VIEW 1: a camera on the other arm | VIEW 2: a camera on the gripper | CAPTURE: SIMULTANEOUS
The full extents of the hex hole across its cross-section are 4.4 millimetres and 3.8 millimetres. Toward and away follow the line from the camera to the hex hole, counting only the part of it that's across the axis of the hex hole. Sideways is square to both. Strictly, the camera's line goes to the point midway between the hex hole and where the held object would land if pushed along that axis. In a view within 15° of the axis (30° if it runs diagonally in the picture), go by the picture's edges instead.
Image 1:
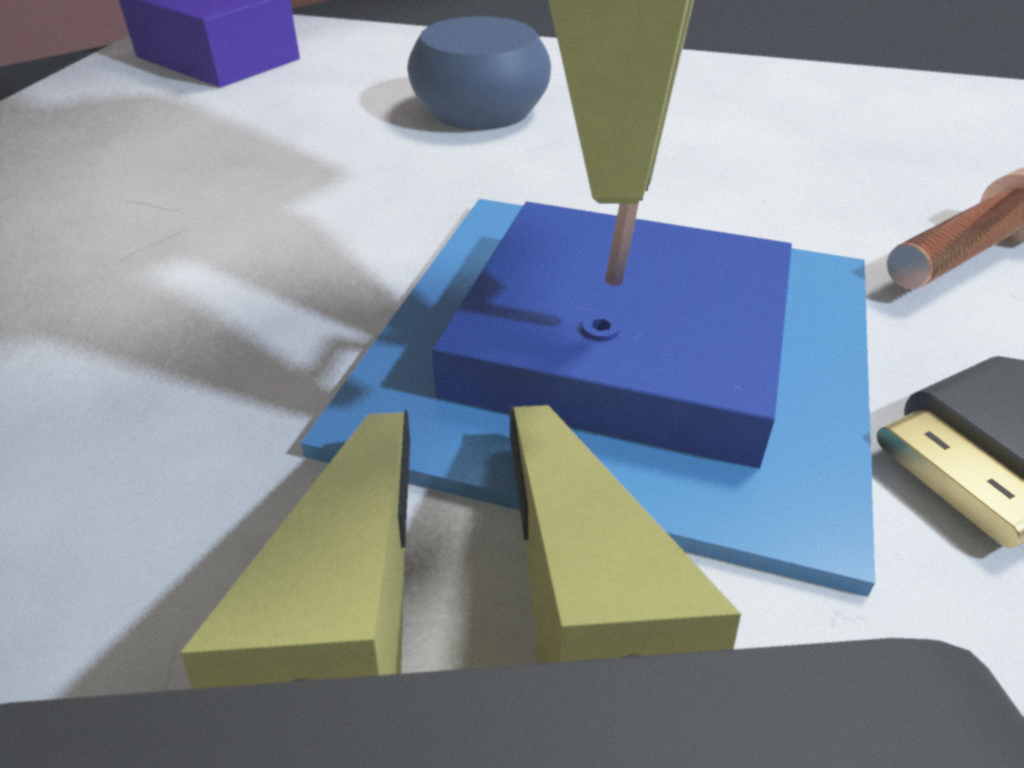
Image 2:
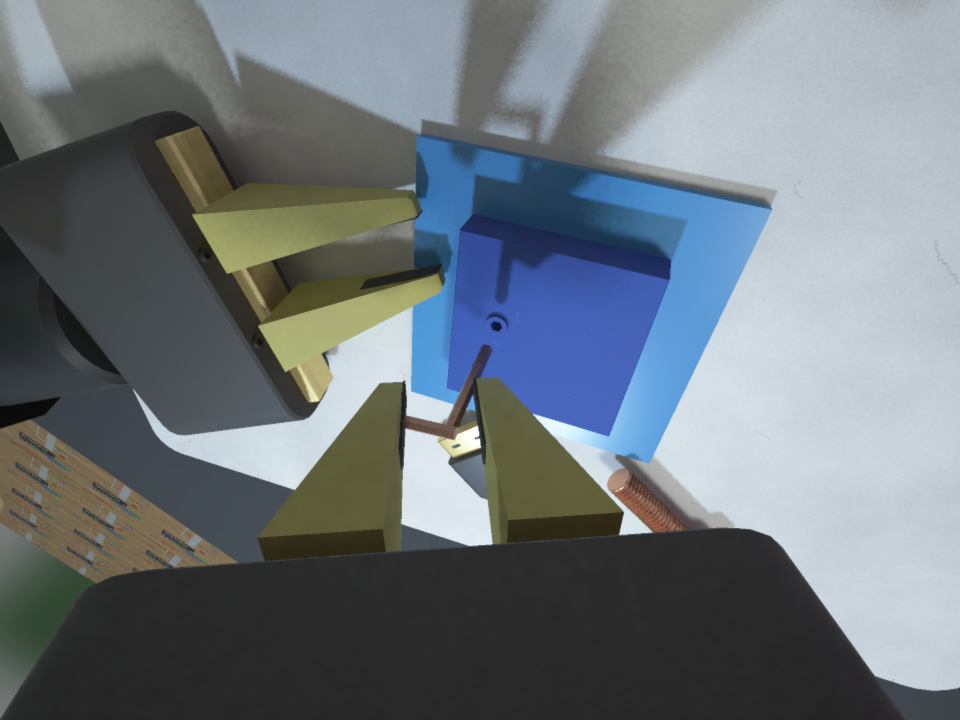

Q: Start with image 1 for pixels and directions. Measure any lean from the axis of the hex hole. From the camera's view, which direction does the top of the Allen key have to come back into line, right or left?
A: Left
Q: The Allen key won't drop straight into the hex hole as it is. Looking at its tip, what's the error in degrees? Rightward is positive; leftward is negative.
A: -5°
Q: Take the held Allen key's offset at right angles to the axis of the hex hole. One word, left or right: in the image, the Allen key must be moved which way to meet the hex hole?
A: left
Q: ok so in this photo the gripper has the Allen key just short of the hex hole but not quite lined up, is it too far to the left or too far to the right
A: too far to the right
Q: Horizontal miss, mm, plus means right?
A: 2 mm
